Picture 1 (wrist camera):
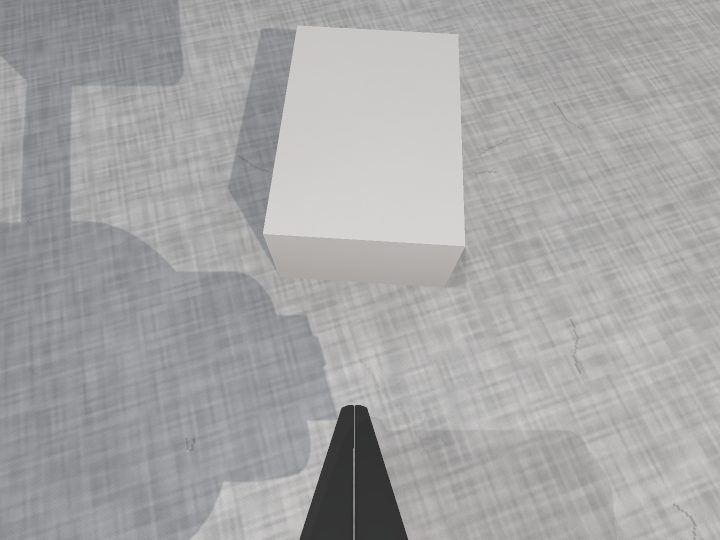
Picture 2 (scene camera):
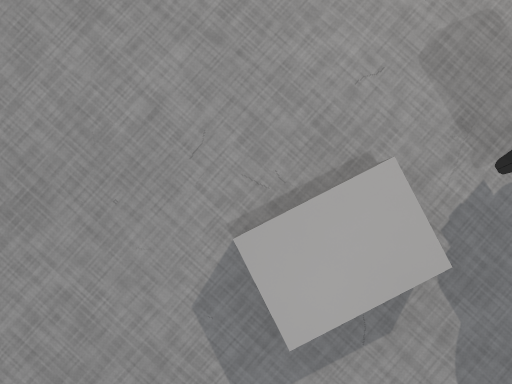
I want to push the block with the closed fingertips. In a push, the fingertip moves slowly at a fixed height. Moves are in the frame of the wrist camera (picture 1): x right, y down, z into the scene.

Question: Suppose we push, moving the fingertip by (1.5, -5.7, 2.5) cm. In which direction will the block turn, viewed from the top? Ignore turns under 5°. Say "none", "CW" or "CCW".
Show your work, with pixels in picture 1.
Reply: The push goes from (354, 412) to (403, 207).
In picture 1, it goes mostly up.
The center of mass is at (369, 154). Projected to the push's height, it's at (370, 146).
The push's line passes right of the center of mass.
Pushing up, right of the center of mass, turns it counterclockwise.
Answer: CCW
